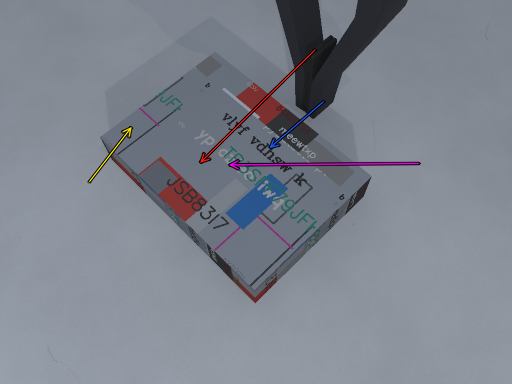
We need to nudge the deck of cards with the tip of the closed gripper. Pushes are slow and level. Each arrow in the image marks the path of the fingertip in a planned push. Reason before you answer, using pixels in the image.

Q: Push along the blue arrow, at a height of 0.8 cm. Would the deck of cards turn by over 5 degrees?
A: Center of mass: (233, 167)
Path: (323, 101) to (270, 147)
Looking along the push, its line passes 0.4 cm left of the center of mass.
That leaves almost no lever to turn it.
Answer: No.
